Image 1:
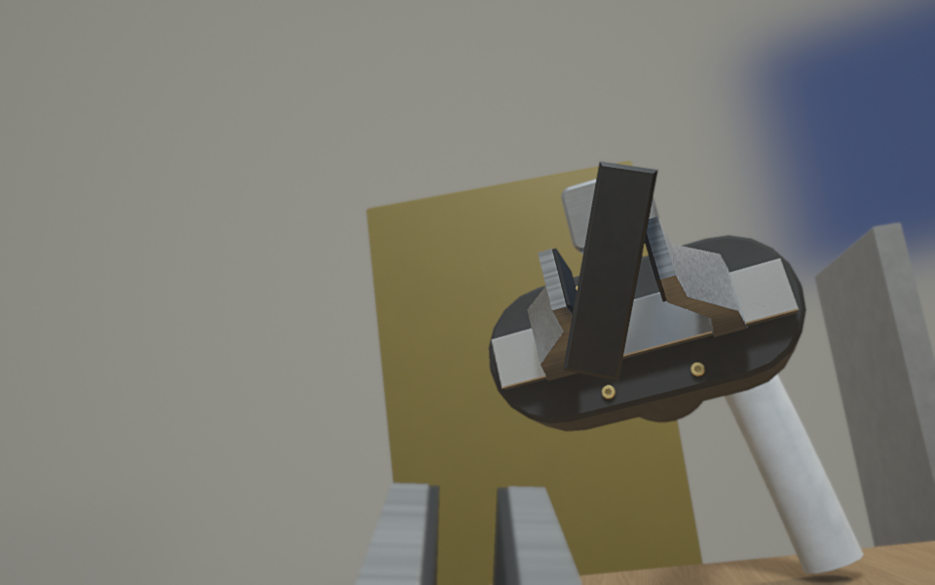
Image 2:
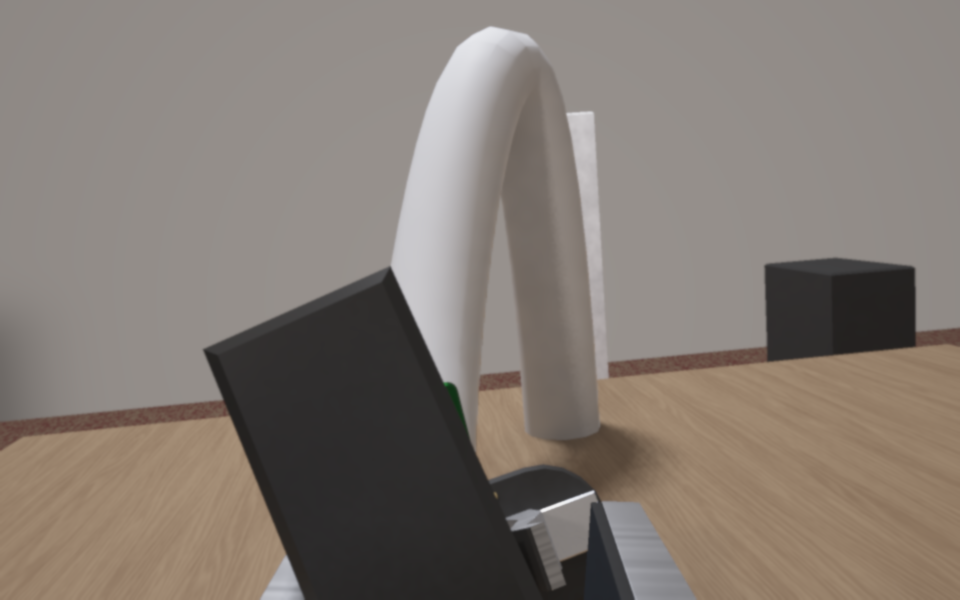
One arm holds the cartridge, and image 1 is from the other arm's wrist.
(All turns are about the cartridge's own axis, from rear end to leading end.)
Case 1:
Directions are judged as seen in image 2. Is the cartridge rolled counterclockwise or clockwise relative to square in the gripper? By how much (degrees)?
27° counterclockwise
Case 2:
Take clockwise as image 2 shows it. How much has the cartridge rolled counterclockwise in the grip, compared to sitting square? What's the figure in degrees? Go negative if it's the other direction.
+27
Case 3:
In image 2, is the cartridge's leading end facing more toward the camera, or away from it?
Away
